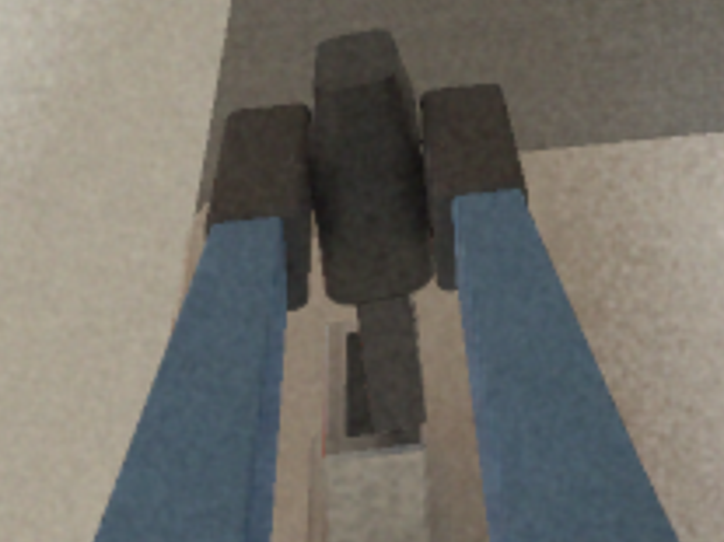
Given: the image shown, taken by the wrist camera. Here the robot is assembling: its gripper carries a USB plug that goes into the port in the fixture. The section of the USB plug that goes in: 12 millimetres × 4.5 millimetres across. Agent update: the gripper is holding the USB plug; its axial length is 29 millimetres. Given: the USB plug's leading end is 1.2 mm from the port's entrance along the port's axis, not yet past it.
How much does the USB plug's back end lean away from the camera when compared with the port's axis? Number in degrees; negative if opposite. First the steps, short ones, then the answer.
If it were straight, the USB plug would be seen about 49° from end-on
It's seen about 58° from end-on
Its back end leans 58 - 49 = 9° away from the camera, so its tip points towards the camera
Answer: +9
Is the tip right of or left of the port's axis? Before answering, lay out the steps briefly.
Tip at [397, 386], port at [372, 379]
Gap along the axis ≈ 1.2 mm
Pushed straight in, it lands at [398, 398]
Its miss has a component of 24.9 px right
Scale that way ≈ 11.64 px/mm
Offset = 24.9 / 11.64 = 2.1 mm
Answer: right
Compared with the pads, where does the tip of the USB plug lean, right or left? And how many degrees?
4° right
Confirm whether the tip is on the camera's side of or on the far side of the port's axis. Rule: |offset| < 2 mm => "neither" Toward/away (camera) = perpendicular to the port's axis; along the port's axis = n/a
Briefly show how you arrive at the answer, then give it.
Tip at [397, 386], port at [372, 379]
Gap along the axis ≈ 1.2 mm
Pushed straight in, it lands at [398, 398]
Its miss has a component of 22.0 px towards the camera
Scale that way ≈ 8.68 px/mm
Offset = 22.0 / 8.68 = 2.5 mm
Answer: camera's side
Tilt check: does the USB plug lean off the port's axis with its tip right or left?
right
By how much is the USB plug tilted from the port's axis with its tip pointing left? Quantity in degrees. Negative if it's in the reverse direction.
-5
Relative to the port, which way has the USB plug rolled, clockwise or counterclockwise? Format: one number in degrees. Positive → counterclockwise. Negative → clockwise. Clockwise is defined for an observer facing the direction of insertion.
+1
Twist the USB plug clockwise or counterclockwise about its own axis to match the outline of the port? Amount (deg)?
1° clockwise
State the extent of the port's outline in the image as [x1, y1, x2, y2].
[344, 326, 402, 438]
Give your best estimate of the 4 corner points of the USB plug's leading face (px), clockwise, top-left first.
[370, 350], [420, 340], [427, 425], [372, 436]
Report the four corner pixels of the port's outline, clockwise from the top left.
[345, 332], [398, 326], [402, 430], [344, 438]
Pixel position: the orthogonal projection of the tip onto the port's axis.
[372, 367]
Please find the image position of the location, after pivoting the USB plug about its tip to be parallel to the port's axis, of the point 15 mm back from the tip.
[390, 232]
